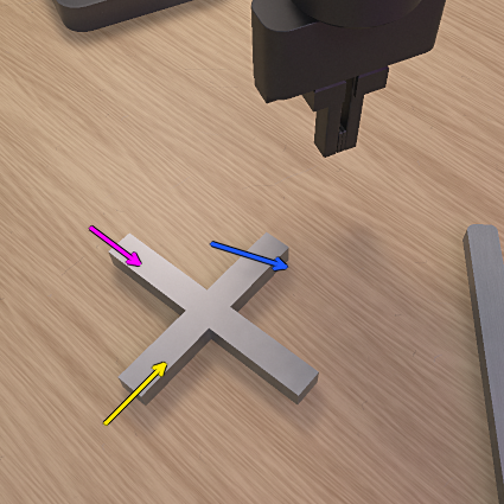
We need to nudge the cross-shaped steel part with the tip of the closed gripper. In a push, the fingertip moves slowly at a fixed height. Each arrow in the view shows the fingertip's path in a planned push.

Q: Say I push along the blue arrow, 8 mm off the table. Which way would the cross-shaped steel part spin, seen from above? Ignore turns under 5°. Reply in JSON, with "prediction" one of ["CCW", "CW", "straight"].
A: {"prediction": "CW"}
